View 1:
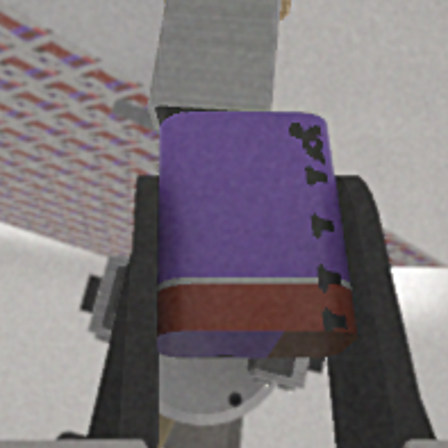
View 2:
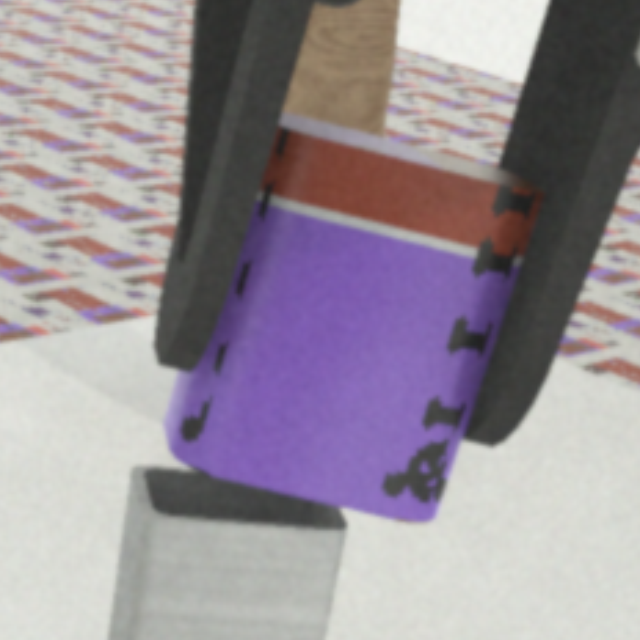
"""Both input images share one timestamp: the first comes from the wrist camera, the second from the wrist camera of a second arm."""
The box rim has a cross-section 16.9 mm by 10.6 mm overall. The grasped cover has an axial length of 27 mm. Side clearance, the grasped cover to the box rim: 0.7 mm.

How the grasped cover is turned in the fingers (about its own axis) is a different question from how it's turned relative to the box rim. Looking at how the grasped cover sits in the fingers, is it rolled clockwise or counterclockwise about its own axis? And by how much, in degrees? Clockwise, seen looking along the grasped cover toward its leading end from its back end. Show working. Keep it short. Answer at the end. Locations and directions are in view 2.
Across its leading end, its midline runs from [164, 440] to [425, 503]
Square in the fingers, that would run from [164, 440] to [425, 503]
So it's rolled about 0°
Answer: 0°
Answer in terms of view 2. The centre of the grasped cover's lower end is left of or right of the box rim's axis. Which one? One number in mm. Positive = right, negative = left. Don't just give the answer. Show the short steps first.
Leading end at [295, 472], box rim at [237, 497]
Gap along the axis ≈ 2.3 mm
Pushed straight on, it lands at [291, 497]
Its miss has a component of 53.1 px right
Scale that way ≈ 12.25 px/mm
Offset = 53.1 / 12.25 = 4.3 mm
Answer: 4.3
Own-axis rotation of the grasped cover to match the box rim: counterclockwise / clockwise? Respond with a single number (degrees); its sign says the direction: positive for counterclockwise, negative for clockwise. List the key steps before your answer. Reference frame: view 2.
Across its leading end, its midline runs from [164, 440] to [425, 503]
Matched to the box rim, that would run from [165, 443] to [422, 500]
So it's rolled about 5° clockwise
Answer: 5
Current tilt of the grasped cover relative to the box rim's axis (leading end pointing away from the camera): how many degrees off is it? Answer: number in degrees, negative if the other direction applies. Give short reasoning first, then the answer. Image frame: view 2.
If it were straight, the grasped cover would be seen about 68° from end-on
It's seen about 76° from end-on
Its back end leans 76 - 68 = 8° away from the camera, so its leading end points towards the camera
Answer: -8
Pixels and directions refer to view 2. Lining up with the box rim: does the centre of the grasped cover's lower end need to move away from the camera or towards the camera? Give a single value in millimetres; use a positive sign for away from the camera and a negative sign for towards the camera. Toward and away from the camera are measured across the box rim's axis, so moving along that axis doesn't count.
-1.7
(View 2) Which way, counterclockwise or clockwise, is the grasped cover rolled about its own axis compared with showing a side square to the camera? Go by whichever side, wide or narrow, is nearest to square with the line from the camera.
counterclockwise
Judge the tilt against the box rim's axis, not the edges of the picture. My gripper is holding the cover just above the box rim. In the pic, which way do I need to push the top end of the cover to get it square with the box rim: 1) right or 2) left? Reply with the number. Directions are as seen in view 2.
2
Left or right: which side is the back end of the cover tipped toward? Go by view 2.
Right
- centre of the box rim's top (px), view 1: [209, 123]
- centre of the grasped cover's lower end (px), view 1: [240, 140]
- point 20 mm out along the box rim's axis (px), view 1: [191, 265]
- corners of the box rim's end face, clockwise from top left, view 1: [145, 102], [271, 113], [268, 142], [154, 131]
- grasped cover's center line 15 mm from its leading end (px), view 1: [246, 245]
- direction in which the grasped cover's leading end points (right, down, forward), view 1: [0.00, -0.85, 0.52]
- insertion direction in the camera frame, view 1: [0.14, -0.91, 0.40]
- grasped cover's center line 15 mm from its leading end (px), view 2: [349, 296]
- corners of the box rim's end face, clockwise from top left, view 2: [128, 463], [326, 478], [351, 532], [142, 517]
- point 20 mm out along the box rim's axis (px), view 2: [276, 263]
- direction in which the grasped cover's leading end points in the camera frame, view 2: [-0.25, 0.92, 0.31]
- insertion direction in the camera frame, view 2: [-0.11, 0.89, 0.44]
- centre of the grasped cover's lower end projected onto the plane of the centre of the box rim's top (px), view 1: [242, 124]
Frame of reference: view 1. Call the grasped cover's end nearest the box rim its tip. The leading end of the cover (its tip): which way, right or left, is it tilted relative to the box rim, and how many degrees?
Left, 8°
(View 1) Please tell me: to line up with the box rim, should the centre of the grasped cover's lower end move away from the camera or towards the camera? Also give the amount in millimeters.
0.9 mm away
